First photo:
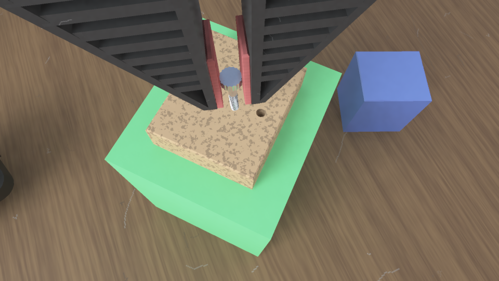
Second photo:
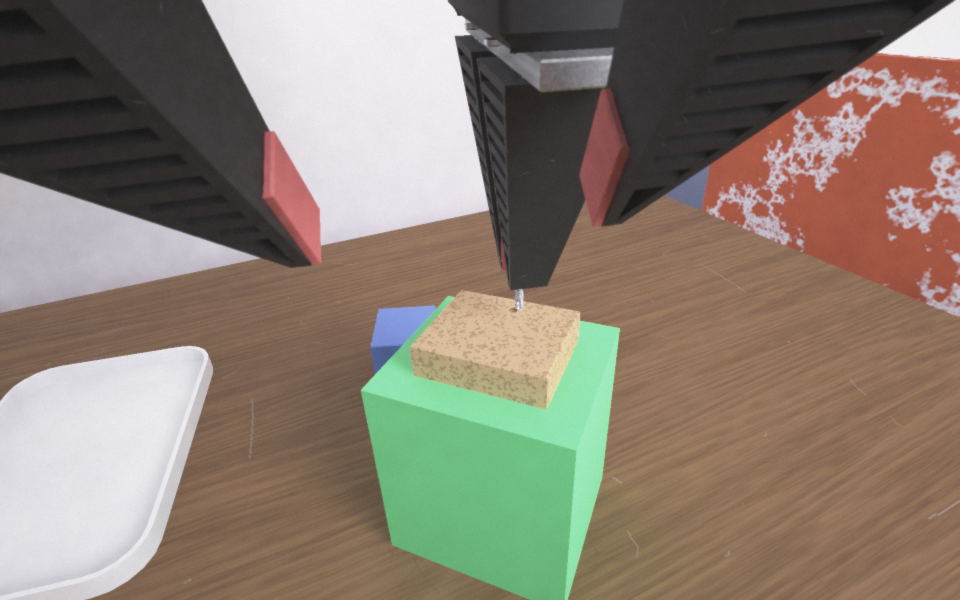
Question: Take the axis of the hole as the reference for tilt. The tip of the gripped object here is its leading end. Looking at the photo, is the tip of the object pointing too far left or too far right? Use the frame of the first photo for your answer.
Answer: It's pointing too far right.

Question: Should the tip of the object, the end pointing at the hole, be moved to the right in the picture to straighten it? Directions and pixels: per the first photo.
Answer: No

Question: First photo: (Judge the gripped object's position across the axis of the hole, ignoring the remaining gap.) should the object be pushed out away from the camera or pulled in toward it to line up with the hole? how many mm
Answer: pushed out away from the camera, 2.0 mm

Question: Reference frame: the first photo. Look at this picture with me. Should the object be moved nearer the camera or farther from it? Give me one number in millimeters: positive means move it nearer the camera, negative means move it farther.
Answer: -2.0 mm

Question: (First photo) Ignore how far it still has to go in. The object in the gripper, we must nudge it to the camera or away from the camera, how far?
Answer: Away from the camera, 2.0 mm.

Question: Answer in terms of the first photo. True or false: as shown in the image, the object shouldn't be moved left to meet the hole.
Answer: True

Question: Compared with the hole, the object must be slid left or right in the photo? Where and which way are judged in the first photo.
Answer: Right
